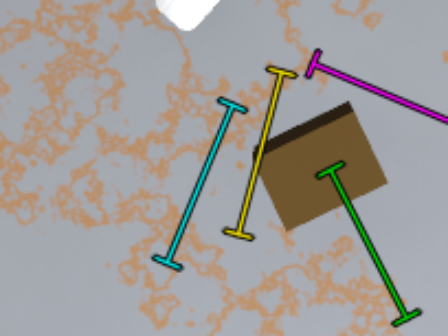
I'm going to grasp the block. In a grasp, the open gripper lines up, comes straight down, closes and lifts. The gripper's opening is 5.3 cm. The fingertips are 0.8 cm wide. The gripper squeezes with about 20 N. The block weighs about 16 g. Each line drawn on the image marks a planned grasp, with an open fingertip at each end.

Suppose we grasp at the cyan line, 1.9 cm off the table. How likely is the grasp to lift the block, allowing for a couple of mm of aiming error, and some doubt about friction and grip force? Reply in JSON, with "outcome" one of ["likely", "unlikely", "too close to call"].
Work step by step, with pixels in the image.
Open fingertips: (167, 262) and (232, 105)
Way in: clear.
Between the pads: nothing. They close 0.8 cm to the side of it.
Answer: {"outcome": "unlikely"}
